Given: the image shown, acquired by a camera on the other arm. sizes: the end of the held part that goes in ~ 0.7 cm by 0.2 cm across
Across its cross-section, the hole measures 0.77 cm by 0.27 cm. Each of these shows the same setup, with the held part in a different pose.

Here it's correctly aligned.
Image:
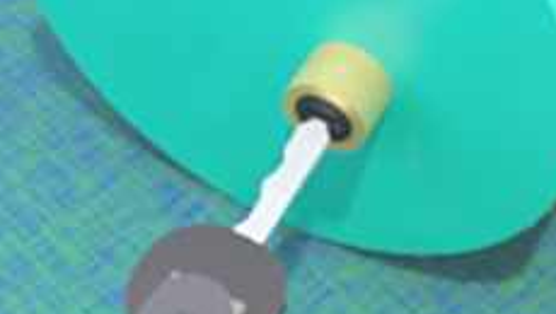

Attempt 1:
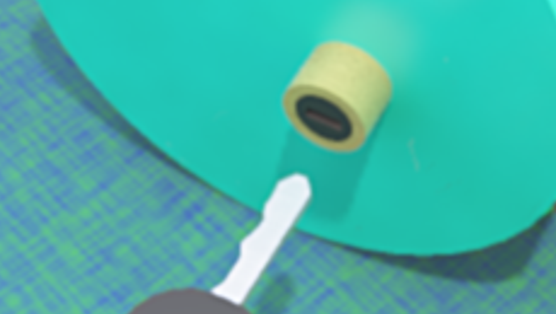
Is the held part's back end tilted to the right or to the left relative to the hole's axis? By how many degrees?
0.1 degrees left

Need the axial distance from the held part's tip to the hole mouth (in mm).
15

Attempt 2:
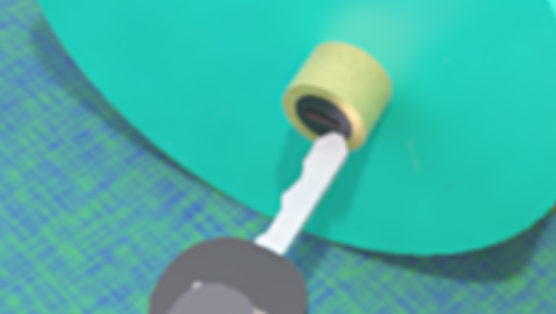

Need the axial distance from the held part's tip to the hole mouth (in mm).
1

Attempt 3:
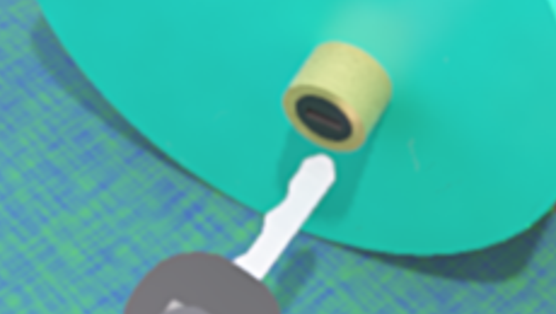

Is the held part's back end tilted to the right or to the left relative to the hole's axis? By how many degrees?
3.3 degrees left

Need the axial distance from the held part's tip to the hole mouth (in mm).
6

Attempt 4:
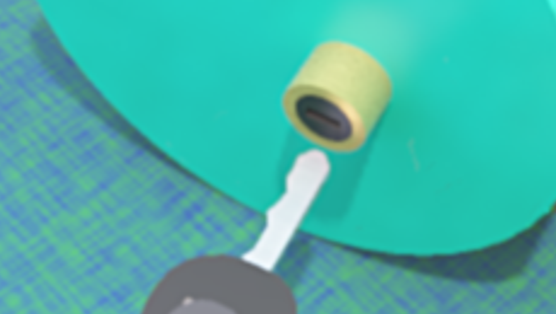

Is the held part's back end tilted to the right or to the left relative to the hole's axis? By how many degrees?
1.9 degrees right

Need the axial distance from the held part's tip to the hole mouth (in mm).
3
